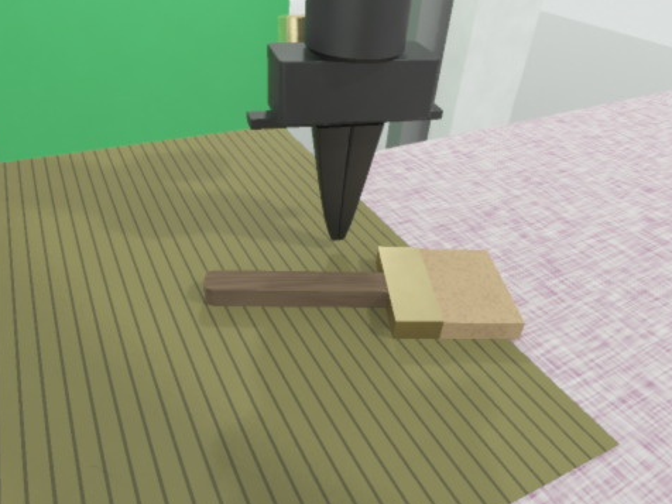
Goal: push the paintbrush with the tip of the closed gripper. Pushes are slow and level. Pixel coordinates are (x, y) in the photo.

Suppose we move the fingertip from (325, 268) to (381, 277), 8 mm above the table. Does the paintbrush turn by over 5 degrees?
No.
